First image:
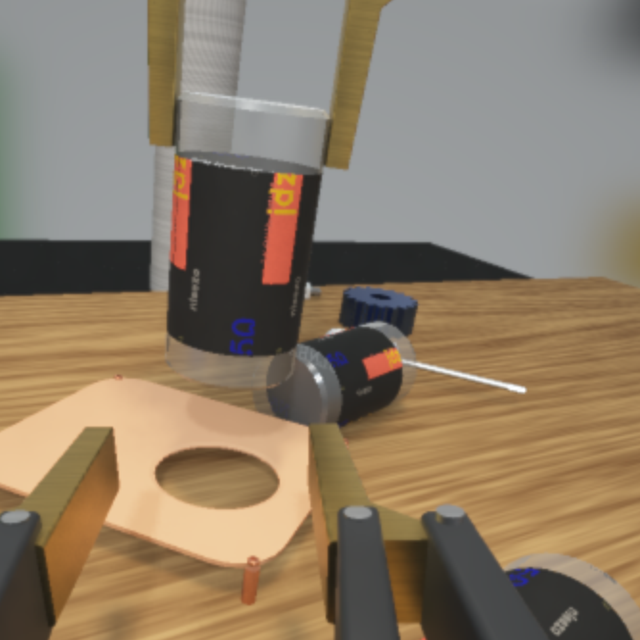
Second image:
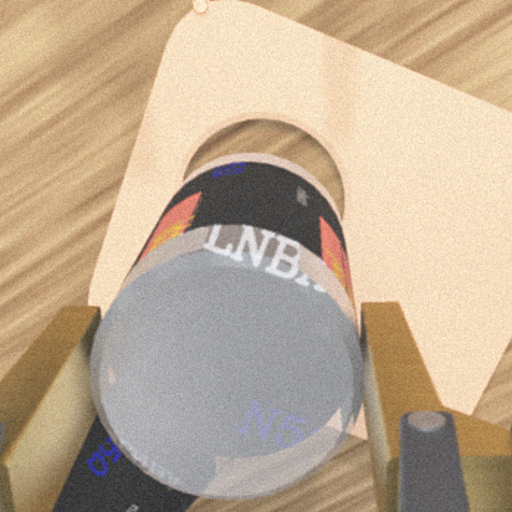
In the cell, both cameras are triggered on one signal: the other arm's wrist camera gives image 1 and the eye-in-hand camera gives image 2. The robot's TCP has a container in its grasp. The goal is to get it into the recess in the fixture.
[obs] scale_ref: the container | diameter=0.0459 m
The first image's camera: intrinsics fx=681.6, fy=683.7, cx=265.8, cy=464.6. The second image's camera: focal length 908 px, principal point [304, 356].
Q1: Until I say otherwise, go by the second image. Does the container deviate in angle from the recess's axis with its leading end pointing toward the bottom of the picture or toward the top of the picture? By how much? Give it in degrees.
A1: 0°
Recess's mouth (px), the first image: [217, 473]
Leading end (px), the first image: [229, 367]
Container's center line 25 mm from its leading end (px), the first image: [236, 298]
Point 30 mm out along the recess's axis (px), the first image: [224, 402]
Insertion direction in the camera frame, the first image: [-0.12, 0.87, 0.48]
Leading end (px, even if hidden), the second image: [252, 243]
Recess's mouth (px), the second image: [262, 203]
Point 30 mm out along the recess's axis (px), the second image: [257, 230]
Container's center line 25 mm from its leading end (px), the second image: [247, 274]
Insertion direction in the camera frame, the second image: [0.00, -0.40, 0.92]
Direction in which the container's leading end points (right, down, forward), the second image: [0.00, -0.40, 0.92]
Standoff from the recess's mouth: 44.1 mm
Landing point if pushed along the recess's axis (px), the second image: [260, 201]
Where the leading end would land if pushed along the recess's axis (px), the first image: [219, 474]
